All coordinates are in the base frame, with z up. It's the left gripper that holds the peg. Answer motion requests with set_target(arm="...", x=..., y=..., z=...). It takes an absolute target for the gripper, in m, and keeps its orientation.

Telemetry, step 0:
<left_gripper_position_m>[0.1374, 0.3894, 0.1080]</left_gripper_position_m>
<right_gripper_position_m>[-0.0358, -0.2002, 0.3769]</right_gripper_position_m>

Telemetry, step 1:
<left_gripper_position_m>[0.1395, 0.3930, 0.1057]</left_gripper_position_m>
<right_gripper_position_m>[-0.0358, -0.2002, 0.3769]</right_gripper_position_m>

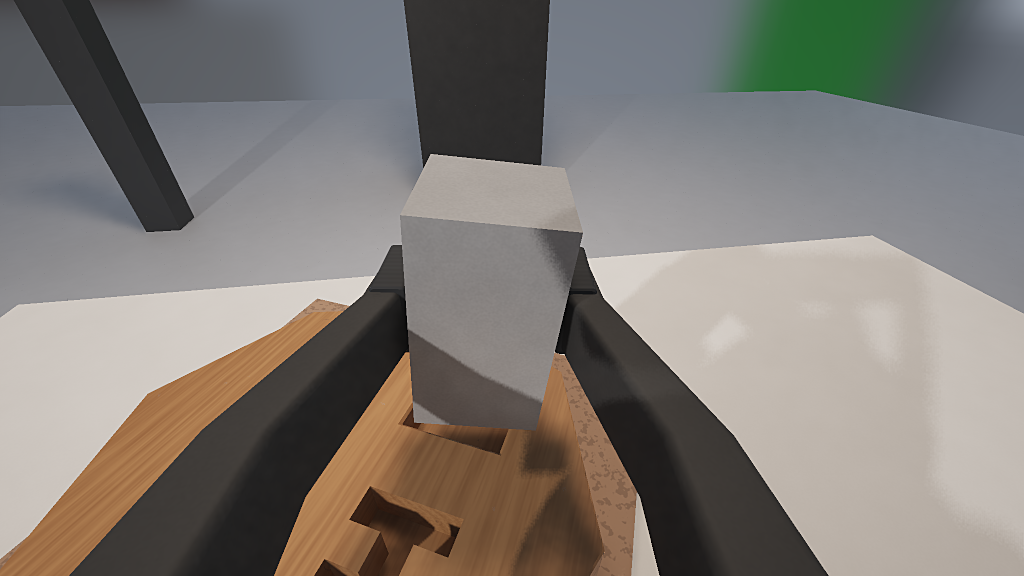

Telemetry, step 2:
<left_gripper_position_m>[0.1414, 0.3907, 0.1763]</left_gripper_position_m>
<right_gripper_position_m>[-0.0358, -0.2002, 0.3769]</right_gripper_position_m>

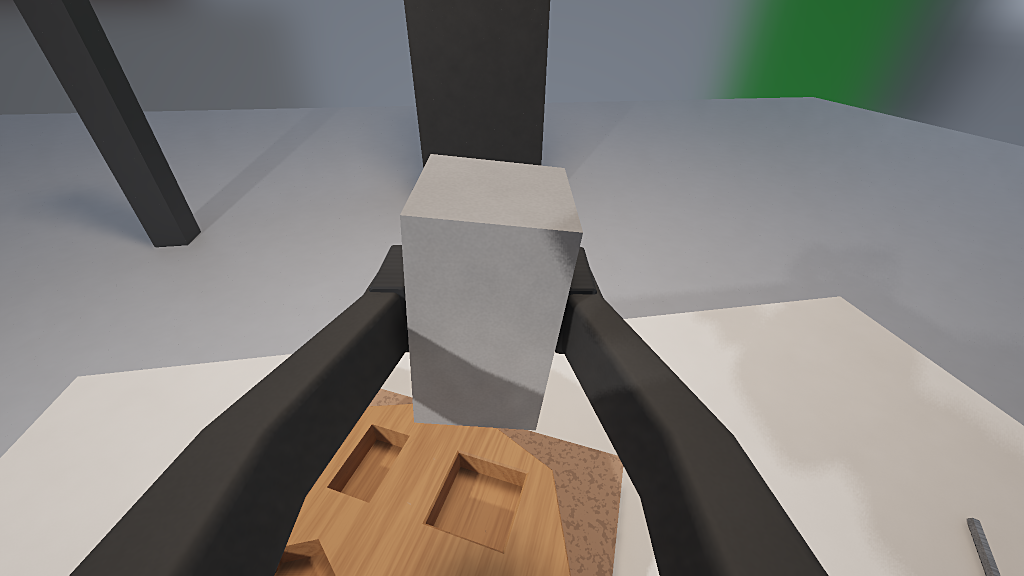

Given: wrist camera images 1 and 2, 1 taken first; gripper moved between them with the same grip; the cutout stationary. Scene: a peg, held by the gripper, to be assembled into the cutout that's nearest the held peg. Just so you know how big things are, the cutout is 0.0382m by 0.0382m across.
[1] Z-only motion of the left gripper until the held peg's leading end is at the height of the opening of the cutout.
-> set_target(arm="left", x=0.1414, y=0.3907, z=0.0856)
